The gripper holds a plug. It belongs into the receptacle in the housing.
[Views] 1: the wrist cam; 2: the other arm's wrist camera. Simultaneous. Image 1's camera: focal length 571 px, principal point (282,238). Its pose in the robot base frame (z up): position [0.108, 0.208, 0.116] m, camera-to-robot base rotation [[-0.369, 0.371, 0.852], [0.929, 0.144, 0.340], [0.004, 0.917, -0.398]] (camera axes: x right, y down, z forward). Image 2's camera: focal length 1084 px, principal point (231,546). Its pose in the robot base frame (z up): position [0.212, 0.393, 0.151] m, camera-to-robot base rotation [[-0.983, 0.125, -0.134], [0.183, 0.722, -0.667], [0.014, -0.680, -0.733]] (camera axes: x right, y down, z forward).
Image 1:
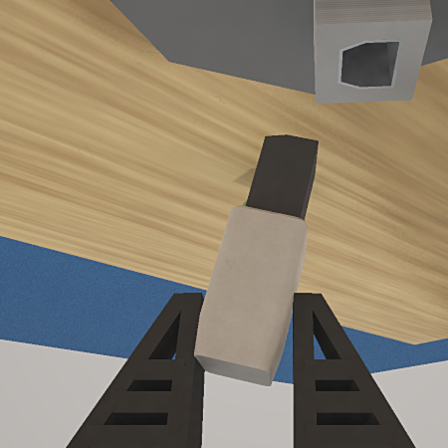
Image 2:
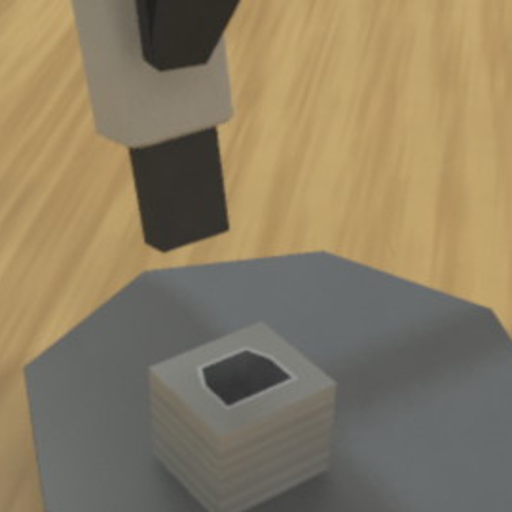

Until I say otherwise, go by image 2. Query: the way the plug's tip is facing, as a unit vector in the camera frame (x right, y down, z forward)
[0.12, 0.80, 0.59]

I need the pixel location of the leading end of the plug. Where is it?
(181,235)

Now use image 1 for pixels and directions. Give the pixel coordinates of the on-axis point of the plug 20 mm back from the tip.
(265,251)

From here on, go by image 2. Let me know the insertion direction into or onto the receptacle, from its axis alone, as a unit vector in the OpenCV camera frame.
[-0.01, 0.68, 0.73]

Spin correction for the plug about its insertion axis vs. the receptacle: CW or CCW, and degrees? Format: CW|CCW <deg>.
CCW 3

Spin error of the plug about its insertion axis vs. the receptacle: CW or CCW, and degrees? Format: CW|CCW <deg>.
CW 3

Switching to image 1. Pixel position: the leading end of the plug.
(291,152)

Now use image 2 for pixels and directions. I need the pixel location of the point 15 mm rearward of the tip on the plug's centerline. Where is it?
(166,137)

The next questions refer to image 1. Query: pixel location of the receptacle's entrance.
(368,65)

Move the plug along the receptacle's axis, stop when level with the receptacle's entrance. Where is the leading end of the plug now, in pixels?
(290,73)

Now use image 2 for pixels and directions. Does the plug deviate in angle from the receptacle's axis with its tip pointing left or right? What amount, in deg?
7° right

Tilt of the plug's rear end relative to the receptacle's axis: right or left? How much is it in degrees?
7° left

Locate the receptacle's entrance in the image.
(242,375)

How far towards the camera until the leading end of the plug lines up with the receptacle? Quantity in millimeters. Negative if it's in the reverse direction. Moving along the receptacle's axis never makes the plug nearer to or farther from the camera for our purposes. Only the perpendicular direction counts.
+12

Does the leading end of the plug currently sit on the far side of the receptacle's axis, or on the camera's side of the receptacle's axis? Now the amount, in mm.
12 mm to the far side

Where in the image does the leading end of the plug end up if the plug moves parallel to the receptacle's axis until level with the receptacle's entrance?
(183,331)

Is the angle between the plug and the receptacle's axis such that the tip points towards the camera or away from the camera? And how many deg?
11° towards

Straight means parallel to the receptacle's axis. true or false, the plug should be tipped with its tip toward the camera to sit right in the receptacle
false

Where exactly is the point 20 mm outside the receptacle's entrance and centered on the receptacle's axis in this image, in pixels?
(244,268)
